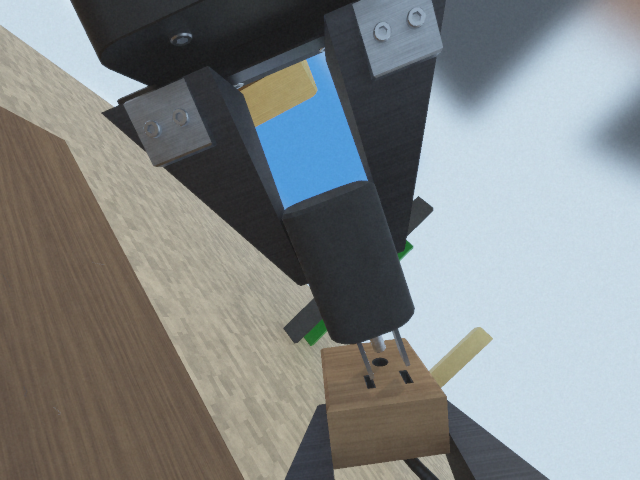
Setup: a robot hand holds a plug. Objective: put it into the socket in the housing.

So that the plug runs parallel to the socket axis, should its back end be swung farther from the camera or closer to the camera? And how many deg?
Farther, 7°

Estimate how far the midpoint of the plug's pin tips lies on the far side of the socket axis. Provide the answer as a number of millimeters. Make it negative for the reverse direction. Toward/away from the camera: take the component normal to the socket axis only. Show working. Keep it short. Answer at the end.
Tip at (384, 358), socket at (383, 370)
Gap along the axis ≈ 4.2 mm
Pushed straight in, it lands at (385, 369)
Its miss has a component of 1.2 px farther from the camera
Scale that way ≈ 1.59 px/mm
Offset = 1.2 / 1.59 = 0.8 mm
=> 0.8

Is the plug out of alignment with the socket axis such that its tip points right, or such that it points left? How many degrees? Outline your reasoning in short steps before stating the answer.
Tip at (384, 358)
50 mm back along its center line: (337, 231)
If it were straight, that would be at (371, 221)
The difference has a component of 34.0 px left
At about 3.04 px/mm, that's 34.0 / 3.04 = 11.2 mm
Its back end leans asin(11.2 / 50) = 13° that way, so its tip points right
=> Right, 13°
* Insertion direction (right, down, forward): [0.11, 0.98, 0.14]
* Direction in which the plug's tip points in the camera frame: [0.35, 0.91, 0.22]
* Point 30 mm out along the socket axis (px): (376, 290)
